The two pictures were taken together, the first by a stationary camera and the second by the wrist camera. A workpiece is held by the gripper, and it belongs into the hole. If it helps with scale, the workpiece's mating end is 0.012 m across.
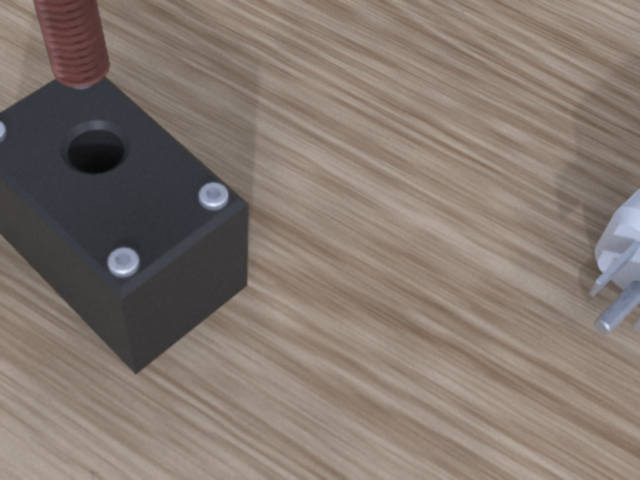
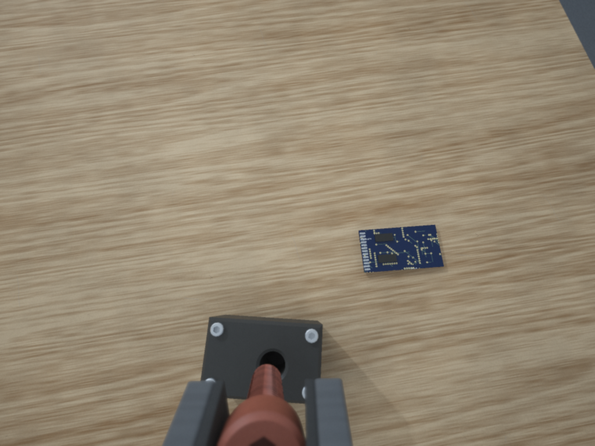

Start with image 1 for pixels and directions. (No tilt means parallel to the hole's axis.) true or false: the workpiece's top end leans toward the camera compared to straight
false
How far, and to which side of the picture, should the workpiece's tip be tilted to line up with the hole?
2° to the left
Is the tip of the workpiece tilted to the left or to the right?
The tip is tilted to the right.
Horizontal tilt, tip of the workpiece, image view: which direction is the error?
Right
